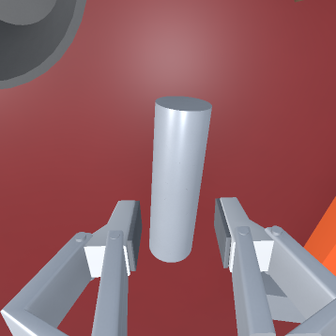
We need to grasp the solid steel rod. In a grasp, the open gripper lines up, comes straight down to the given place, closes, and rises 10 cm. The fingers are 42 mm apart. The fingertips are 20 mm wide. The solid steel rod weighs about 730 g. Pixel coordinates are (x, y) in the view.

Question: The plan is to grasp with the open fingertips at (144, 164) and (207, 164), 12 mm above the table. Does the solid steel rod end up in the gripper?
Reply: Yes.
